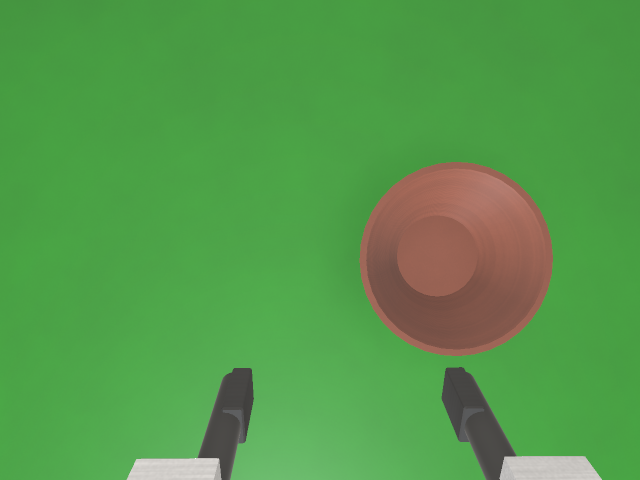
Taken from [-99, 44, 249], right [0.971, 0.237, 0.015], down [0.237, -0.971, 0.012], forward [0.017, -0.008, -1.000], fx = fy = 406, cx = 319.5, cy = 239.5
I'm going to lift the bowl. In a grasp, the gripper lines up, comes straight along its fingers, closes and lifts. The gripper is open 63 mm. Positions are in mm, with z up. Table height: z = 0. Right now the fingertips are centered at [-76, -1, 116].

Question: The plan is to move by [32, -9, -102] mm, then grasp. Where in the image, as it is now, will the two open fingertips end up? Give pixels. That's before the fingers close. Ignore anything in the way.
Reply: [329, 347] and [437, 346]

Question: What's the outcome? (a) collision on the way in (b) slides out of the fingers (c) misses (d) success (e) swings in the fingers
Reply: c
